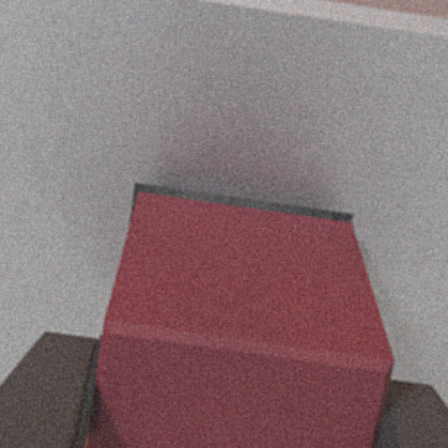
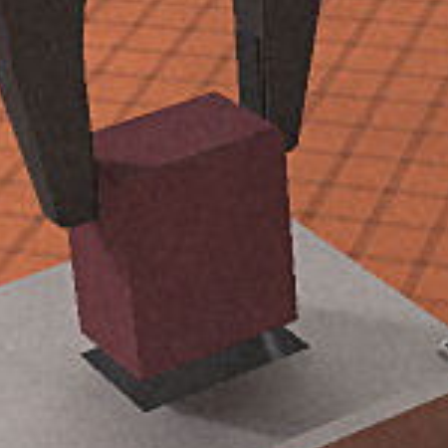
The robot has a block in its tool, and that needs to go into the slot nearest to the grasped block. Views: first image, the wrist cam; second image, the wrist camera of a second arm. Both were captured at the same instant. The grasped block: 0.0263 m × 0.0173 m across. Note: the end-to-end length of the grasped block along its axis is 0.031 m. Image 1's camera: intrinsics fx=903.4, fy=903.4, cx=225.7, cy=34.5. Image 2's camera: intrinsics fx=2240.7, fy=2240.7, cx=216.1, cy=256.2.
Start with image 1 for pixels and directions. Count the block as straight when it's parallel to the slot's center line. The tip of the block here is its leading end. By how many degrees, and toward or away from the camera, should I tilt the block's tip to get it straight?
2 degrees, toward the camera.
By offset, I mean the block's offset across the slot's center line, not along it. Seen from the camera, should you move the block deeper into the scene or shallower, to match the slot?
Deeper
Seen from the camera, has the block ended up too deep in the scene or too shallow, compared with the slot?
Too shallow
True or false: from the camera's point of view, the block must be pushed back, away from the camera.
True
